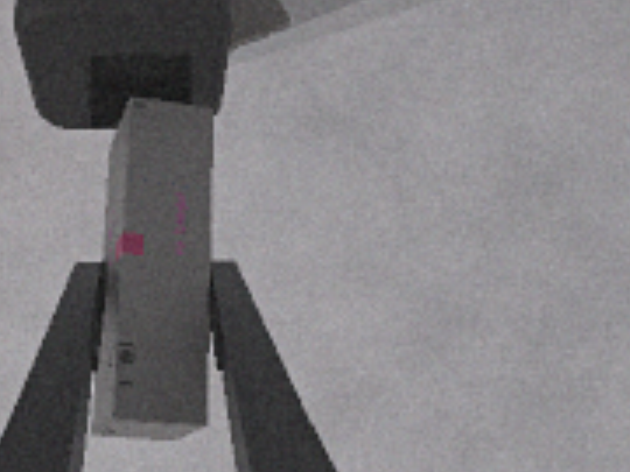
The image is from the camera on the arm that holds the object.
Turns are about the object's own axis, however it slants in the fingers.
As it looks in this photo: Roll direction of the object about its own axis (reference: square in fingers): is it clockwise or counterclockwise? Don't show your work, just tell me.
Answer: clockwise
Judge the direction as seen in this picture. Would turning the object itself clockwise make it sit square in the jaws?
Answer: no
